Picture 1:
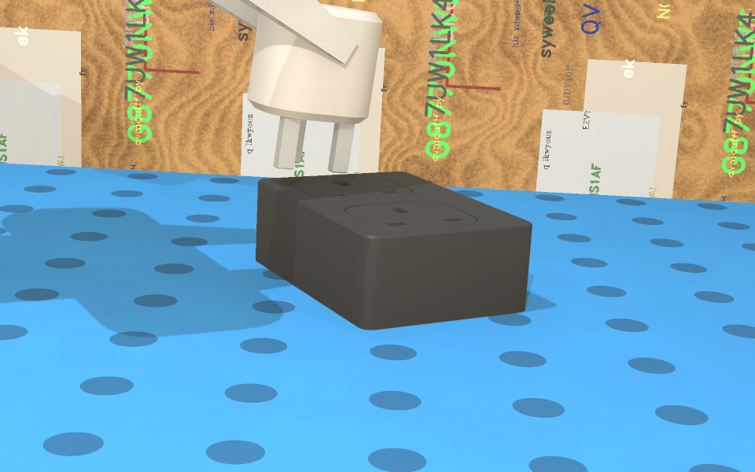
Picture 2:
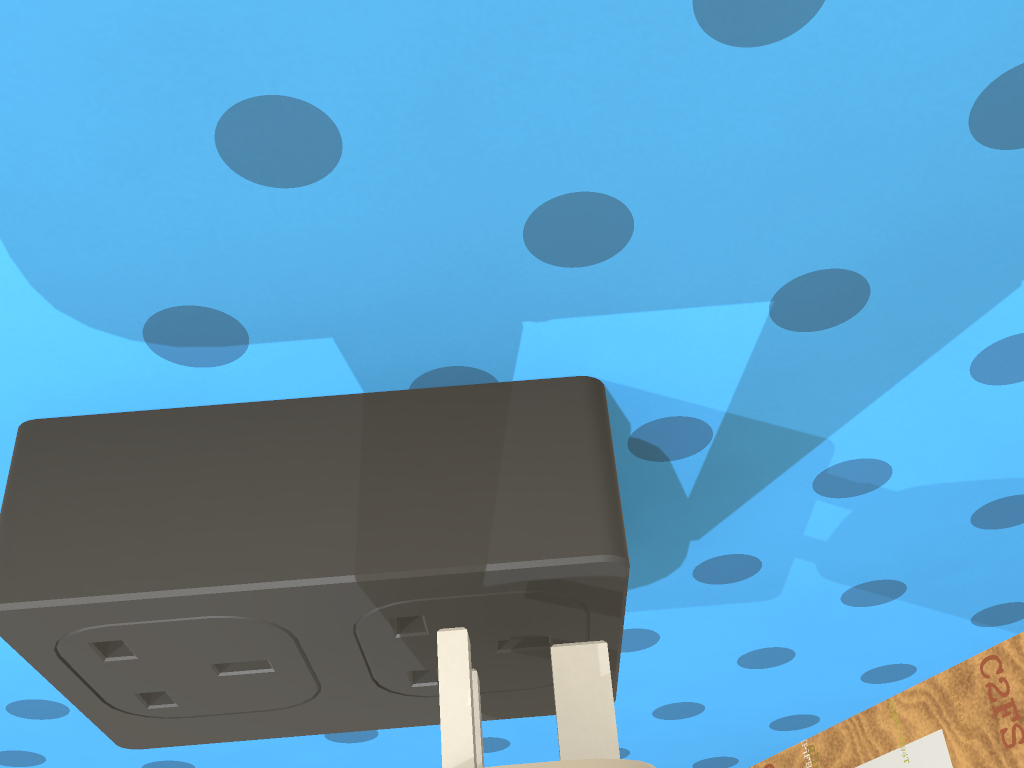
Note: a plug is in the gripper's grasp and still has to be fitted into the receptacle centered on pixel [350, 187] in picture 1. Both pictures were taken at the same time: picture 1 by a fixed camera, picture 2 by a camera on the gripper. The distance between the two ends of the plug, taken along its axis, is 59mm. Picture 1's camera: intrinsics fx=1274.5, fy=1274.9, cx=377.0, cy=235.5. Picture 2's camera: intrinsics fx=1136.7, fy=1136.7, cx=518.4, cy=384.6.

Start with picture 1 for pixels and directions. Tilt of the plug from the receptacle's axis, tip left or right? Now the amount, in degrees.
6° left
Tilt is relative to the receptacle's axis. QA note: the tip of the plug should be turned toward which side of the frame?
Right
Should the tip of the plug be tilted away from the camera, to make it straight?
Yes
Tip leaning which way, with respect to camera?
Toward the camera.
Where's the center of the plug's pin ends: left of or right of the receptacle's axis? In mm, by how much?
19.3 mm left
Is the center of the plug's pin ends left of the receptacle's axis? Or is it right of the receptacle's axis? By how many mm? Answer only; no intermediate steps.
19.3 mm left
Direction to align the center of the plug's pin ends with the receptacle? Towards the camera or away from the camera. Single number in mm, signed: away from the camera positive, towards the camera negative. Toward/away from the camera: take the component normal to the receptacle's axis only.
1.0
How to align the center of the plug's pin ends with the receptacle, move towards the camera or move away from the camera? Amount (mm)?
1.0 mm away
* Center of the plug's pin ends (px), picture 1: (299, 165)
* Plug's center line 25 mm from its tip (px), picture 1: (309, 98)
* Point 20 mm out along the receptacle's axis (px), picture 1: (353, 134)
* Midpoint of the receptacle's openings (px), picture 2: (476, 648)
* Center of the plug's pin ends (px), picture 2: (525, 649)
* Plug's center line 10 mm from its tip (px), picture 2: (531, 720)
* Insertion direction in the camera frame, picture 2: [-0.07, -0.82, 0.57]
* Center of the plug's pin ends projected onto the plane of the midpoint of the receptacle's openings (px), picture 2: (521, 599)
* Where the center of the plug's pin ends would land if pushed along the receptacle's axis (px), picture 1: (298, 185)
